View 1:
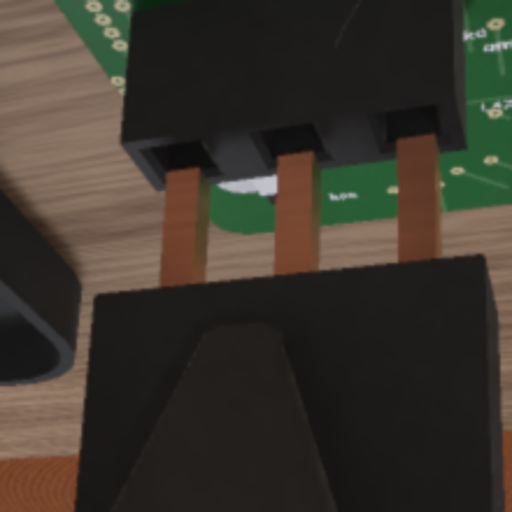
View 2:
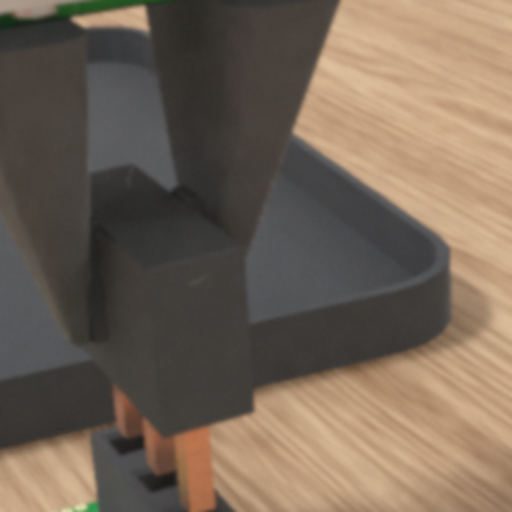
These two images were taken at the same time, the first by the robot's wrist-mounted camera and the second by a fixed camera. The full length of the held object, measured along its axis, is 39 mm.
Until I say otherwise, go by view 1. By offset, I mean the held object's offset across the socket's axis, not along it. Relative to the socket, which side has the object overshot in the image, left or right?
Right
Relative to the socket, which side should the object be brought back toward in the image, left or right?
Left
